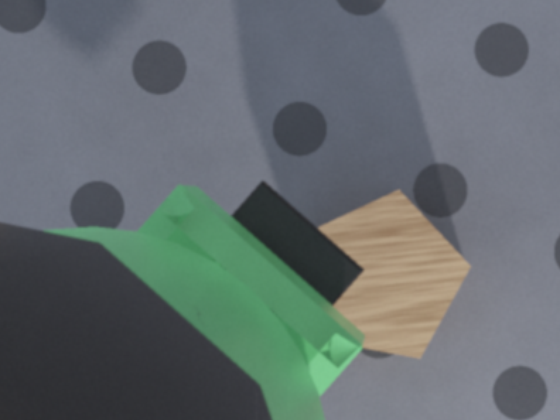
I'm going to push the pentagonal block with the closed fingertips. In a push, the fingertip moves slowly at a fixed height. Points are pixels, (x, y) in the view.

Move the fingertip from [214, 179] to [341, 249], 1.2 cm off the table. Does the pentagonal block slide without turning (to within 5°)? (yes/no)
yes
